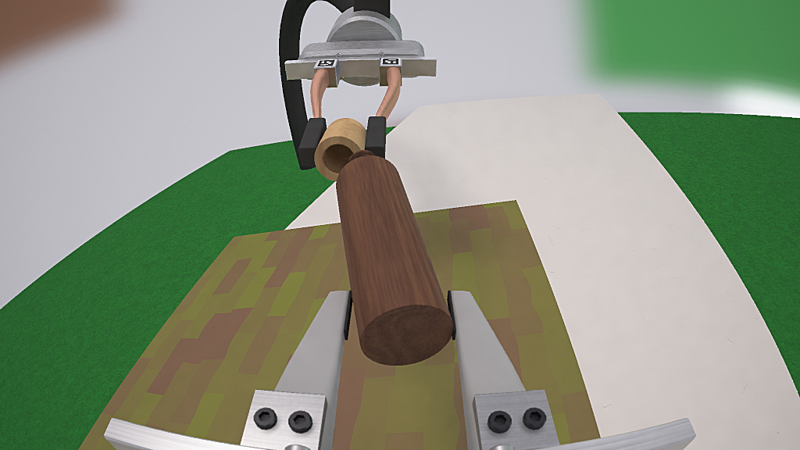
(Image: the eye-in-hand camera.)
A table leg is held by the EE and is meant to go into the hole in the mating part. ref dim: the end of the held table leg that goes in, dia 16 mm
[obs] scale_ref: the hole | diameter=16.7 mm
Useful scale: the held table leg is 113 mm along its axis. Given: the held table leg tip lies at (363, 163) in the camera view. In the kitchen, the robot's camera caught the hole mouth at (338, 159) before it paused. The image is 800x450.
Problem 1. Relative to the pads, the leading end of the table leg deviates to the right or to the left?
Left
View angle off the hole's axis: 24°
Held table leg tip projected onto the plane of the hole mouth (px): (363, 160)
